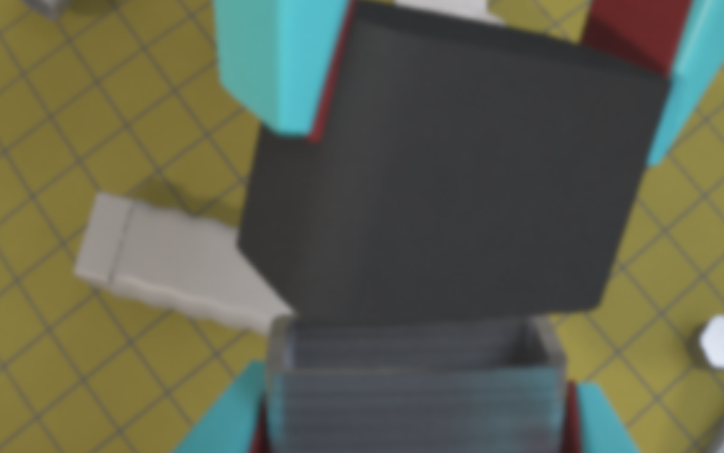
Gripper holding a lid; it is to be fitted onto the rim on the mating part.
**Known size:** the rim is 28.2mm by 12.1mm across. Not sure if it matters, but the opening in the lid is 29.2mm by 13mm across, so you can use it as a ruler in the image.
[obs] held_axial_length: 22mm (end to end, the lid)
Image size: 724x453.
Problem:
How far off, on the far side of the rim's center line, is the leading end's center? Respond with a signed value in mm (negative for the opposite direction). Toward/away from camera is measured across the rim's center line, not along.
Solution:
-2.6

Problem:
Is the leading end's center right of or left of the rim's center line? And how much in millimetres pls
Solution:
right, 1.0 mm

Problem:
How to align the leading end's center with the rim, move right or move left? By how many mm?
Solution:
left, 1.0 mm

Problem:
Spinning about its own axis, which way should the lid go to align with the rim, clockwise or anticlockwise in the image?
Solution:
It should go clockwise.

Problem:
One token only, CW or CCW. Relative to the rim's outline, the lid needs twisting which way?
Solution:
CW

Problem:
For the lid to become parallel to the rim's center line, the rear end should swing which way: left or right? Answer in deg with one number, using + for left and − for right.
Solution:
13

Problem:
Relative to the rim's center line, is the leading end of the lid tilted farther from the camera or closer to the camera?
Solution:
closer

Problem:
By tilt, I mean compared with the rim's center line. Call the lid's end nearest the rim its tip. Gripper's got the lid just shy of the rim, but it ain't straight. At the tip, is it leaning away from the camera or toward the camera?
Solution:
Toward

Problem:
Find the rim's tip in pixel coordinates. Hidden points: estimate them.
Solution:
(414, 340)

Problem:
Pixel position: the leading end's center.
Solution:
(426, 276)

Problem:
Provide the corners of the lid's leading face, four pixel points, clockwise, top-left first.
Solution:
(219, 234), (509, 238), (618, 312), (304, 331)

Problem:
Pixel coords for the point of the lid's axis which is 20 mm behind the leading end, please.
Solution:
(486, 61)

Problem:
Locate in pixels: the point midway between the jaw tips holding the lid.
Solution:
(457, 132)

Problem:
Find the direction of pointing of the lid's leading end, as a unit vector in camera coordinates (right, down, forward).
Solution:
[-0.28, 0.93, 0.26]

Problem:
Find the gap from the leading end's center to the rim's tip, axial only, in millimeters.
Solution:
8.0 mm

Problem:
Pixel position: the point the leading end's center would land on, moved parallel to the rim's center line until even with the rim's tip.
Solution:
(425, 354)
